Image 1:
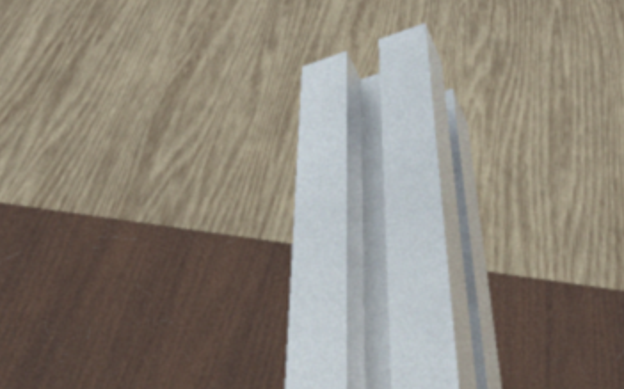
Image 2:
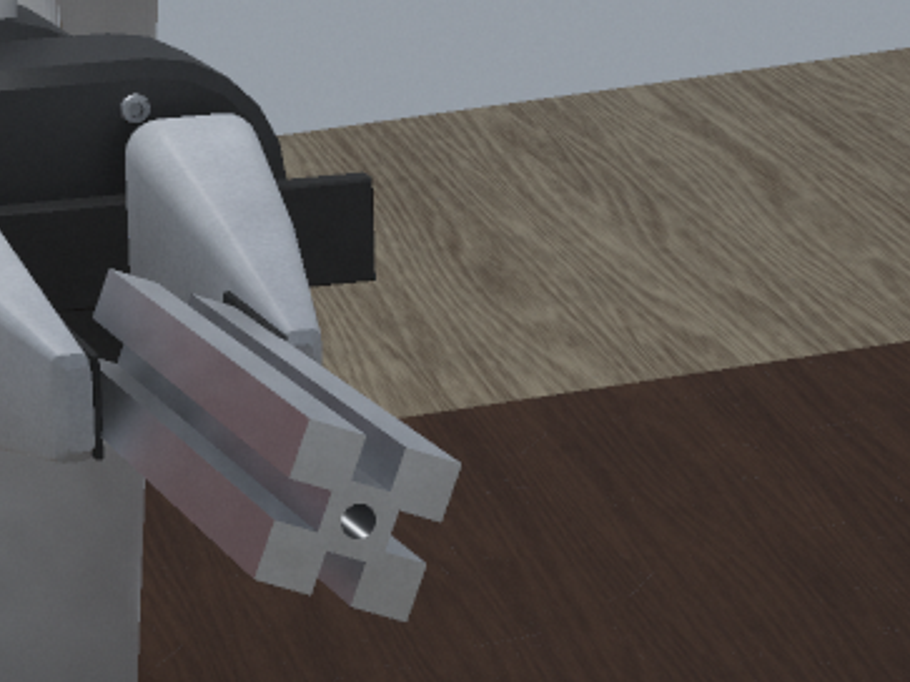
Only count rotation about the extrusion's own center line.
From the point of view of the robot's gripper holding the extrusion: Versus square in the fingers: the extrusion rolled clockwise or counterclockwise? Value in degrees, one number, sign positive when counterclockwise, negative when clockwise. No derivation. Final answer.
22
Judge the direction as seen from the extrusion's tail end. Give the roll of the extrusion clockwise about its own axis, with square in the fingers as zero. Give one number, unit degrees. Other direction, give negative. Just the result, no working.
-22
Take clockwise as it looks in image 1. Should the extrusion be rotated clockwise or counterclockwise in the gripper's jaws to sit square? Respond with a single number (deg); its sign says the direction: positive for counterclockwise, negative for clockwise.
-22
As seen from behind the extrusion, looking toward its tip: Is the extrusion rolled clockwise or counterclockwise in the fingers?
Counterclockwise
